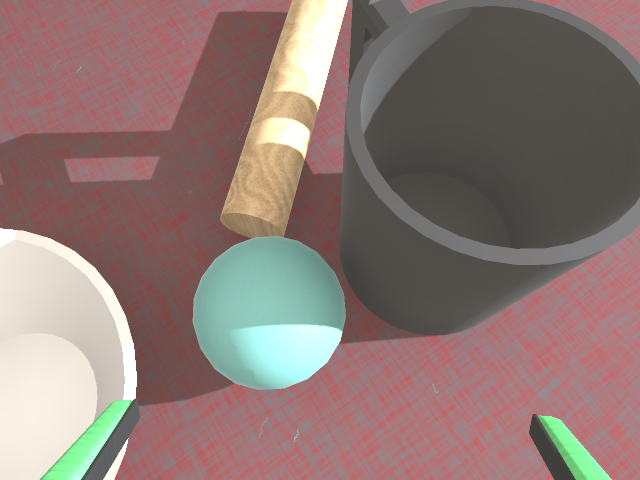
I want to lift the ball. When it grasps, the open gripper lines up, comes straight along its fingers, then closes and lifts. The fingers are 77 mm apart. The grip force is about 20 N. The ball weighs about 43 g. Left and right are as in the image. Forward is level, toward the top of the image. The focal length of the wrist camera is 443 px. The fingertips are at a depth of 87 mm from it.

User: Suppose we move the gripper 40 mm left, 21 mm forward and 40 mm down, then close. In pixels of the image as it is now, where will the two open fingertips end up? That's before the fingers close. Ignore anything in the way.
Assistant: [73, 333] and [326, 342]

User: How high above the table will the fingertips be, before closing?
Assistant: 43 mm

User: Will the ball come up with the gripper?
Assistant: No

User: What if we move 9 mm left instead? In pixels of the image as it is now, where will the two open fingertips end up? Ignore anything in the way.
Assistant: [93, 408] and [482, 423]

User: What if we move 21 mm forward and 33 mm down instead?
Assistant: [196, 331] and [468, 339]

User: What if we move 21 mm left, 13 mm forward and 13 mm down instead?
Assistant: [83, 349] and [407, 360]
